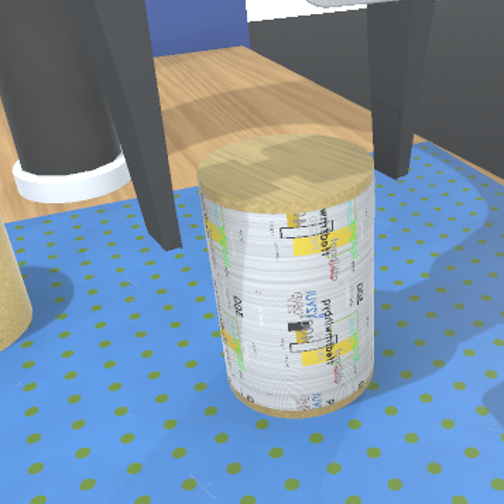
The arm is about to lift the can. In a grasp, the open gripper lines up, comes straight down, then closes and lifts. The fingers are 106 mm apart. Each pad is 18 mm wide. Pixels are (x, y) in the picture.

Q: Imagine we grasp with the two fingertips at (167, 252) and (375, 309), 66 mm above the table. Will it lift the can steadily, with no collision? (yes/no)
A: yes
